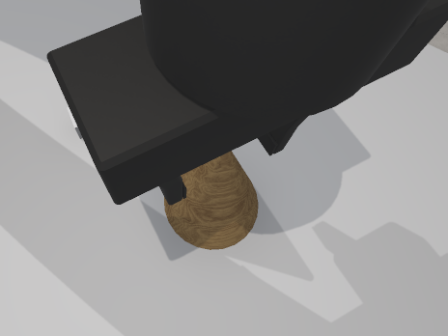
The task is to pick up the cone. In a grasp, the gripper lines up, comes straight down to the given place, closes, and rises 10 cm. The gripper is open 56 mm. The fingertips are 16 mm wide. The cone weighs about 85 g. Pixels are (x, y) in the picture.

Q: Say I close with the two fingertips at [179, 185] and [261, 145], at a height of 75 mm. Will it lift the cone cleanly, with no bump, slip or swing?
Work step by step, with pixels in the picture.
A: Way in: clear.
The fingers overlap it by 24 mm from their tips.
Width at the pads: 20 mm
Once gripped, the pads press on it about 20° from head-on.
Weight: about 85 g
Center of mass: [213, 190], 0 mm horizontally from the middle of where it's gripped
The pads can hold that.
Answer: Yes.
